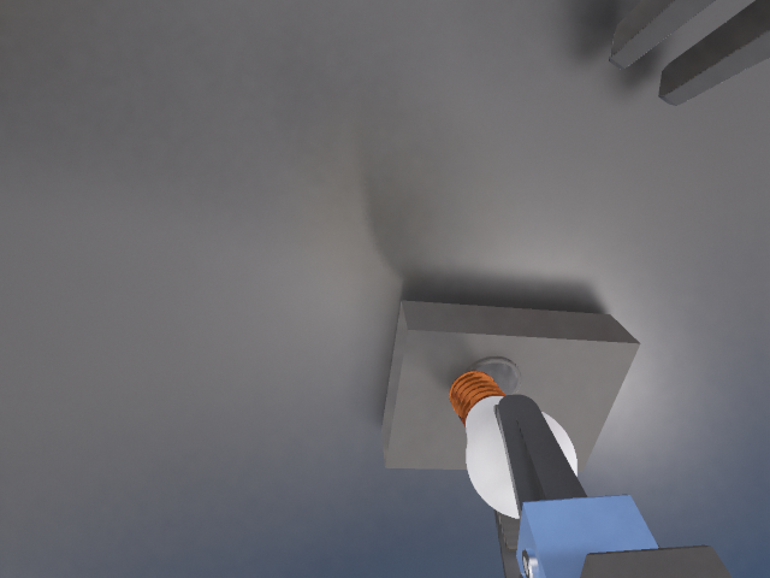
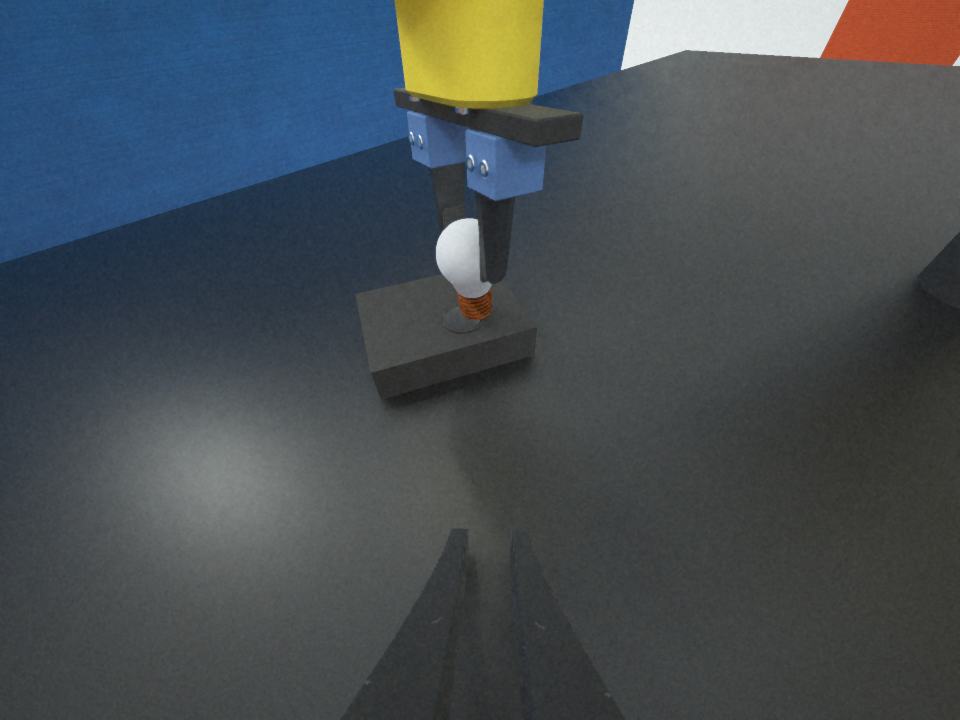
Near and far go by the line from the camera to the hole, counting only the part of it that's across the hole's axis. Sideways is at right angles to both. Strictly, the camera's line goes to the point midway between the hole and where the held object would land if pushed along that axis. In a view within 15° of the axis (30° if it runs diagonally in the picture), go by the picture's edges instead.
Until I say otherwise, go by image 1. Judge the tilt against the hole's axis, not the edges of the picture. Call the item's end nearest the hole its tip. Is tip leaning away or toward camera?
away
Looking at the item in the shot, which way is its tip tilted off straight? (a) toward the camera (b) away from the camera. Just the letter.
b
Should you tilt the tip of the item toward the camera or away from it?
toward
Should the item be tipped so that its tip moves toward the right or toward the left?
Its tip should move toward the right.
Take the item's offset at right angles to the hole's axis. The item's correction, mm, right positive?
8 mm
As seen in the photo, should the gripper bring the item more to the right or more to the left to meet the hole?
It should bring it more to the right.
